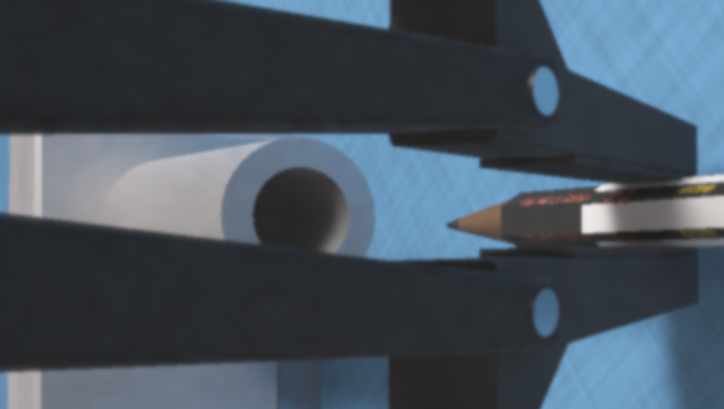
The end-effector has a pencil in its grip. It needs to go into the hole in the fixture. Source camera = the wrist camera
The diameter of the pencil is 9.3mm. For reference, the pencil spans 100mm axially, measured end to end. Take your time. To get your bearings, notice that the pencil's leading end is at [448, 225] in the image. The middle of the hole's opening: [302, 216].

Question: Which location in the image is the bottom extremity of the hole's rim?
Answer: [305, 265]
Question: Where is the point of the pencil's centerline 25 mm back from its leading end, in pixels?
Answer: [543, 220]
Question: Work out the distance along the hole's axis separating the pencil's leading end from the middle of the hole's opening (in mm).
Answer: 10.4
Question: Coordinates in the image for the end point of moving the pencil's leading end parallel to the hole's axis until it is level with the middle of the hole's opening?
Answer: [415, 226]
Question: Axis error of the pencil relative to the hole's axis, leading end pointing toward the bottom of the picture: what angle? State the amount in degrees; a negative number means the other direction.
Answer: 1
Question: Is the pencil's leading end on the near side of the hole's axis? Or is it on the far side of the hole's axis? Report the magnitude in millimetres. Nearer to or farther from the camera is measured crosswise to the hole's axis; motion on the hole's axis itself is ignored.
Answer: 20.7 mm to the far side
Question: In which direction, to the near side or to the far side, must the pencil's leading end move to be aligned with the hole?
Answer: near side
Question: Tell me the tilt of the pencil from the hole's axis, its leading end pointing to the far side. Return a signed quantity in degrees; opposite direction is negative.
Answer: -2
